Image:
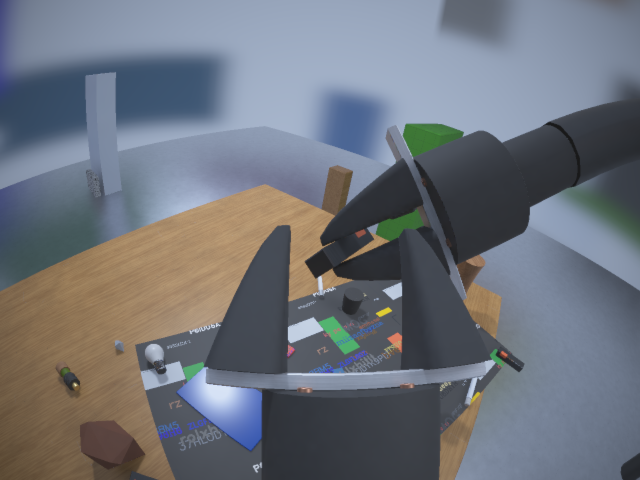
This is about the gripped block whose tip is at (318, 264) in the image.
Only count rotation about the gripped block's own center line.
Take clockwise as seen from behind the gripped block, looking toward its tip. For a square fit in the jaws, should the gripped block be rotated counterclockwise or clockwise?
Counterclockwise
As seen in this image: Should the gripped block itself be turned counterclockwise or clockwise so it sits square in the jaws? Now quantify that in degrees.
Clockwise, 12°
